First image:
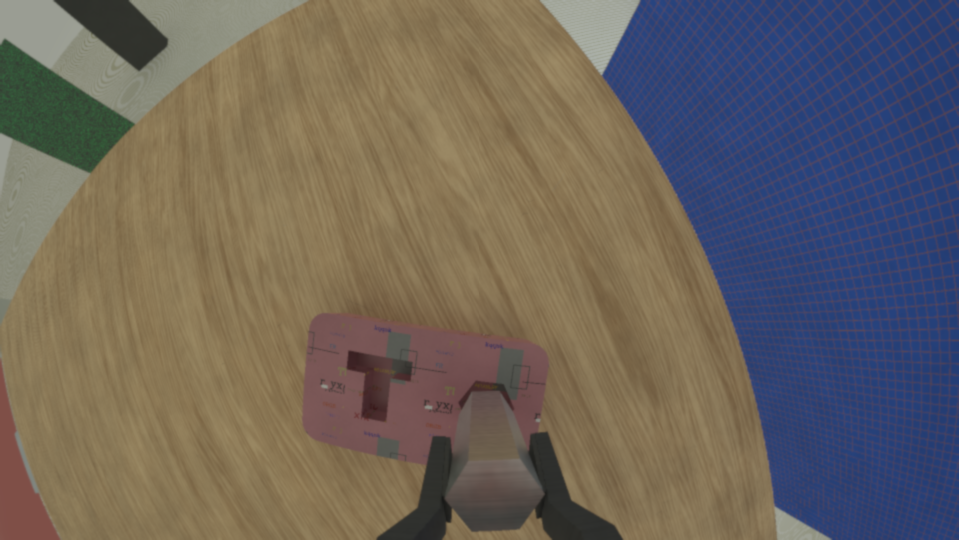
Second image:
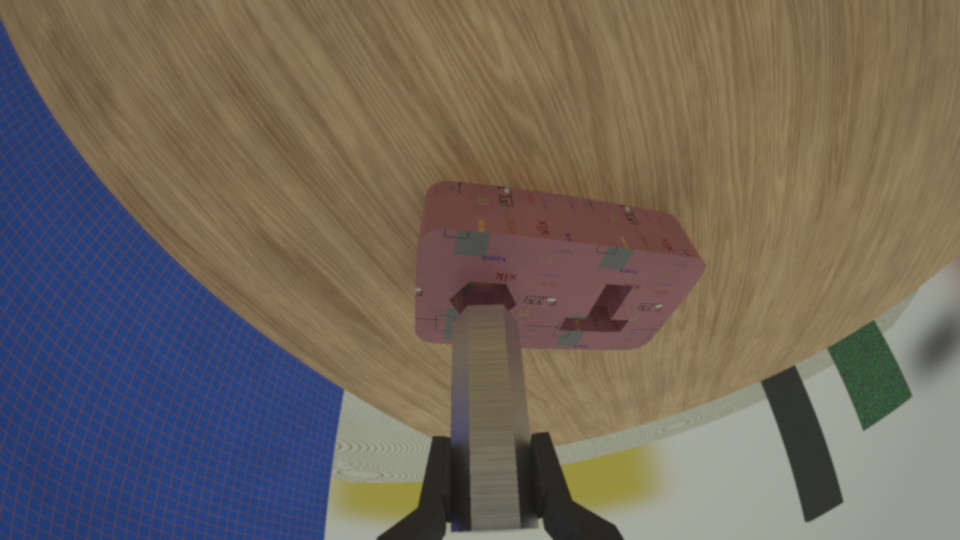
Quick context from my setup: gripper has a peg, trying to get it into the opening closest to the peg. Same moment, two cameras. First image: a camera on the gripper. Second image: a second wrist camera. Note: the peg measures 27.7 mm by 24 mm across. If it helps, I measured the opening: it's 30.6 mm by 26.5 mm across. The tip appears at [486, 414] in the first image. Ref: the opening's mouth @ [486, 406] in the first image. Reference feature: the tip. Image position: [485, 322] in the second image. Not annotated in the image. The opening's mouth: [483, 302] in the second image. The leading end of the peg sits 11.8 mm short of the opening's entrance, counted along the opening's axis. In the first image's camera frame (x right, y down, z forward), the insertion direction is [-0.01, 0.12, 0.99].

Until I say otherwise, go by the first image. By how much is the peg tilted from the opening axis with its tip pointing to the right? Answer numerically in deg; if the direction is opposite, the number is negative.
0
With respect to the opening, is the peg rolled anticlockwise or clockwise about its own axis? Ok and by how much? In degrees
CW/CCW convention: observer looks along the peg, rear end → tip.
Anticlockwise, 9°
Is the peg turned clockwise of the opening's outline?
No.
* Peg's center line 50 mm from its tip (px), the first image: [490, 452]
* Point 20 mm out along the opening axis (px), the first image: [487, 417]
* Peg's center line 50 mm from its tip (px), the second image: [490, 437]
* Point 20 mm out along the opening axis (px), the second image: [484, 340]
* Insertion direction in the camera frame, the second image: [-0.03, -0.71, 0.70]
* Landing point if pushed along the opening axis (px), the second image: [484, 301]
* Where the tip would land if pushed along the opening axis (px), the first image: [485, 407]
